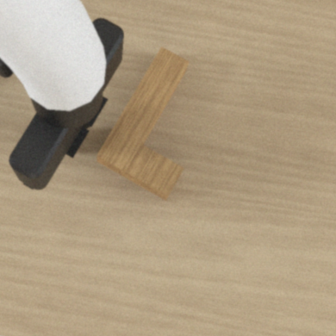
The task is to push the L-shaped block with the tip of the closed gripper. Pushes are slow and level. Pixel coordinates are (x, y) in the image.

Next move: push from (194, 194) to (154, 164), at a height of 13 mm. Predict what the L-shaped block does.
It slides, and turns clockwise by about 10° (seen from above).
